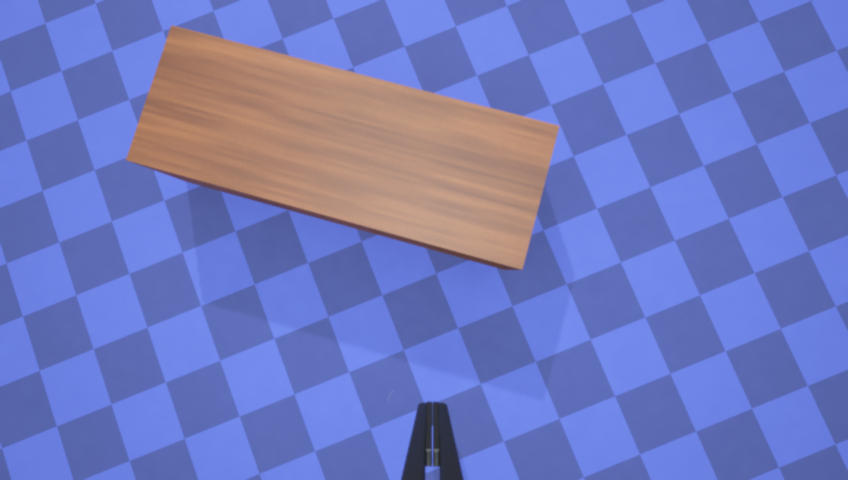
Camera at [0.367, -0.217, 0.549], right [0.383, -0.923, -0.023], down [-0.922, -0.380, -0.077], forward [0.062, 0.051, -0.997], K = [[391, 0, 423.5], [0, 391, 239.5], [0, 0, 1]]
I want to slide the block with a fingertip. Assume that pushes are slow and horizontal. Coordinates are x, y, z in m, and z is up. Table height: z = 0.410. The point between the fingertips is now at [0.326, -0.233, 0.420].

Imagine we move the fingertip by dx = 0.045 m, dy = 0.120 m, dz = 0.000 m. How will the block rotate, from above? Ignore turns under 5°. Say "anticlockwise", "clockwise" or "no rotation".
clockwise

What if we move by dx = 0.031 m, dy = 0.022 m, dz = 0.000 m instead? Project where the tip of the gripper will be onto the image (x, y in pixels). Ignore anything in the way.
[407, 291]

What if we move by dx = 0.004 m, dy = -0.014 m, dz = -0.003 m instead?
[476, 410]
